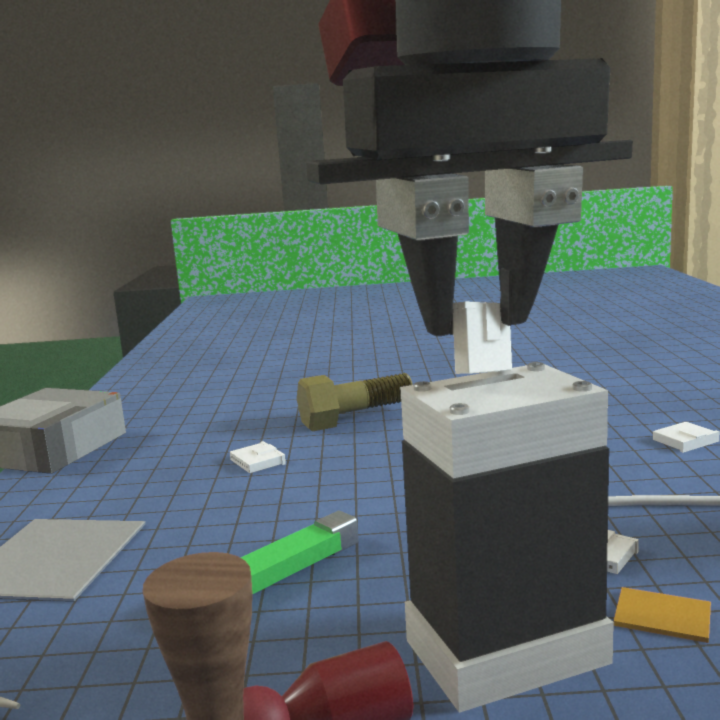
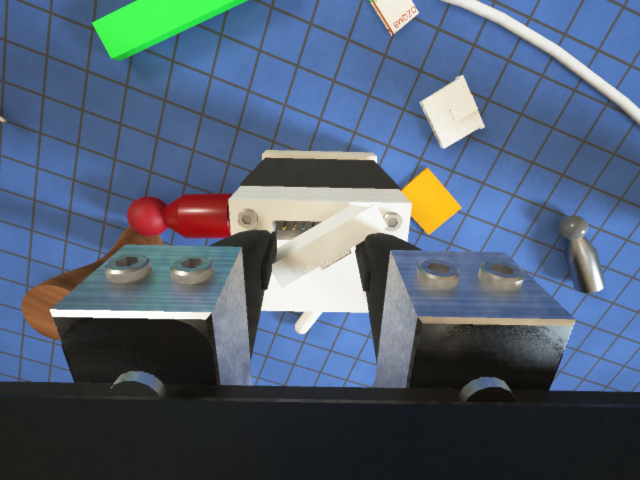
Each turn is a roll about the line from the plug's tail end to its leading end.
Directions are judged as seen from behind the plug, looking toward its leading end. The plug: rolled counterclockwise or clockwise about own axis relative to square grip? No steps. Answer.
counterclockwise
